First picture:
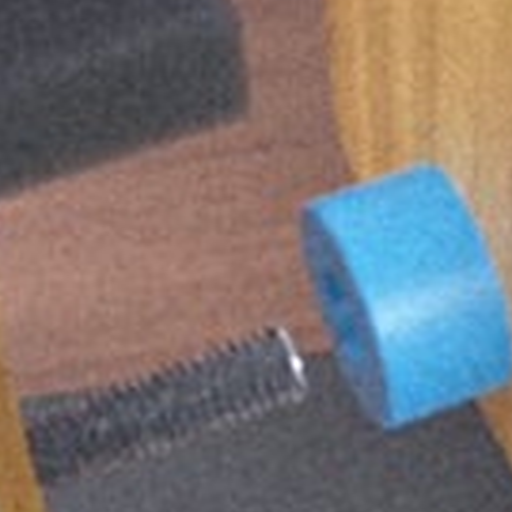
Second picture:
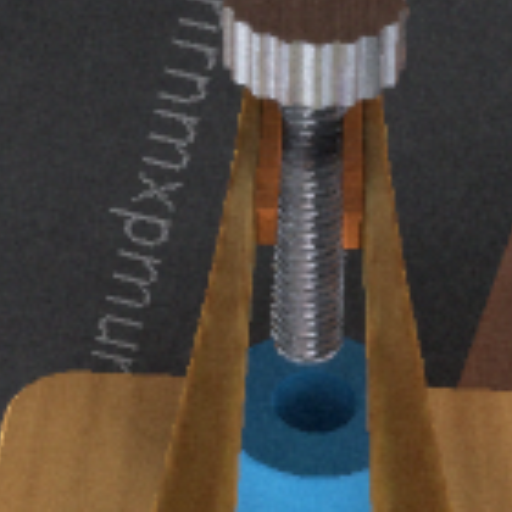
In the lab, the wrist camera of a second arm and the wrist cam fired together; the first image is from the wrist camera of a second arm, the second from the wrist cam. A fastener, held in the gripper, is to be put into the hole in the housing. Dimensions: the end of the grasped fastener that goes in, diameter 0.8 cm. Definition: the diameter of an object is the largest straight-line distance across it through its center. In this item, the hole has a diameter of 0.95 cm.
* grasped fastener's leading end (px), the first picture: (292, 361)
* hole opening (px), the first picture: (343, 316)
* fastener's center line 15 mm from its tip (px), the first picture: (141, 416)
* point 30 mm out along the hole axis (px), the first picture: (39, 426)
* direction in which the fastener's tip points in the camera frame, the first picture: [0.92, -0.33, 0.23]
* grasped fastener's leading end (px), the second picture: (307, 341)
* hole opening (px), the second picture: (314, 401)
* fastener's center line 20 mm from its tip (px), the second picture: (310, 190)
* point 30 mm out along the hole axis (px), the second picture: (320, 172)
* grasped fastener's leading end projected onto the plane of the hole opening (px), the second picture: (306, 383)
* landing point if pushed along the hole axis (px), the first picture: (348, 340)
